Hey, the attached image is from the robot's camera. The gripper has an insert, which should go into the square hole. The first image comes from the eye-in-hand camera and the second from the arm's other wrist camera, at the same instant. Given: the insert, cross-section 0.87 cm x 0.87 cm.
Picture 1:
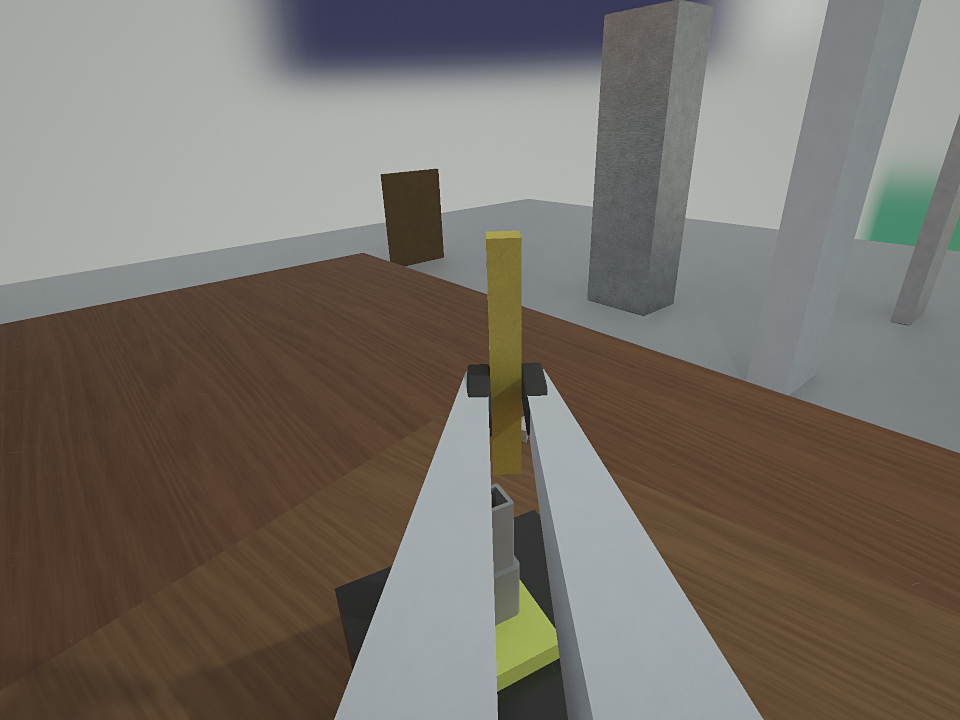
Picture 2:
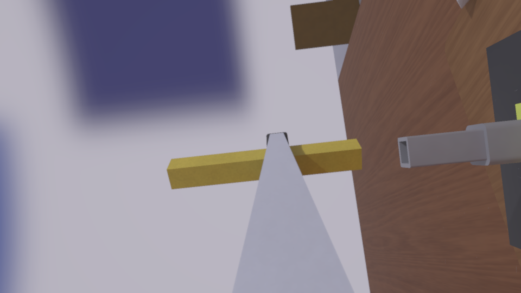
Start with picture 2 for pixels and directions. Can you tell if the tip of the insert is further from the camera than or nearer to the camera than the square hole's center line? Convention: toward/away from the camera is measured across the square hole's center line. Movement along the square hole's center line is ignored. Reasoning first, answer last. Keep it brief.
Picture 2: tip at (359, 153), square hole at (403, 152)
Picture 1: tip at (506, 465), square hole at (490, 498)
Let g be the gap along the axis, d the offset away from picture 2's camera, and s the offset downward in picture 2
s ≈ -1.2 mm
In picture 2 it looks 15.7 mm out along the axis: 0.95 g + 0.3 d = 15.7
In picture 1 it looks 5.3 mm across the axis (right is positive): -0.47 d - 0.88 s = 5.3
Solving: g = 19.4 mm, d = -9.0 mm
=> nearer
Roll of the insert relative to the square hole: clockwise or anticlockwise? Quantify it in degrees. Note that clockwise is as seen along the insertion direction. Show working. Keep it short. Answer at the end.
Across its tip, its midline runs from (358, 143) to (359, 163)
Matched to the square hole, that would run from (357, 142) to (360, 165)
So it's rolled about 27° clockwise
=> 27 degrees clockwise
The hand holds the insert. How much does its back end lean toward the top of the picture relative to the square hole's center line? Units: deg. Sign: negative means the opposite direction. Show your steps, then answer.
Tip at (359, 153)
50 mm back along its center line: (227, 167)
If it were straight, that would be at (227, 167)
The difference has a component of 0.6 px toward the bottom of the picture
At about 2.62 px/mm, that's 0.6 / 2.62 = 0.2 mm
Its back end leans asin(0.2 / 50) = 0° that way
=> 0
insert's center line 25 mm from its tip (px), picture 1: (505, 395)
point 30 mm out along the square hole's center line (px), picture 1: (488, 424)
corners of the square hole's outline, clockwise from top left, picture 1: (473, 494), (495, 486), (508, 501), (484, 510)
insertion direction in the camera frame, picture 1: [0.03, 0.90, 0.43]
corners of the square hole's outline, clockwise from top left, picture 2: (399, 141), (406, 140), (408, 163), (401, 163)
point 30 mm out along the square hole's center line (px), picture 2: (328, 160)
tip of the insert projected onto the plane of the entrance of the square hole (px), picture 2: (411, 148)
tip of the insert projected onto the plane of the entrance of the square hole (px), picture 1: (507, 513)
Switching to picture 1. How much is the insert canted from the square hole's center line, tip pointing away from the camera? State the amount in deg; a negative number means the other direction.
0
